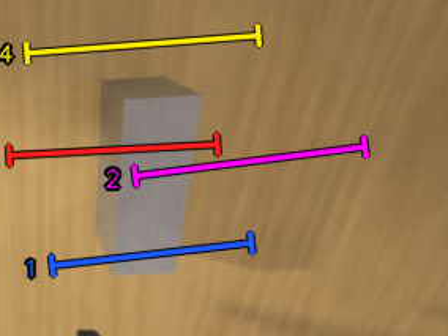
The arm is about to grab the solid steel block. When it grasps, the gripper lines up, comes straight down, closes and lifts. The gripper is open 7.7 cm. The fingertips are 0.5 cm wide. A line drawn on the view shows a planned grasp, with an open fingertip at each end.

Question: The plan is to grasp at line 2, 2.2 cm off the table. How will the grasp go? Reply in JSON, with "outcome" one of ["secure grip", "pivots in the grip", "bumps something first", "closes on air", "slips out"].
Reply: {"outcome": "bumps something first"}
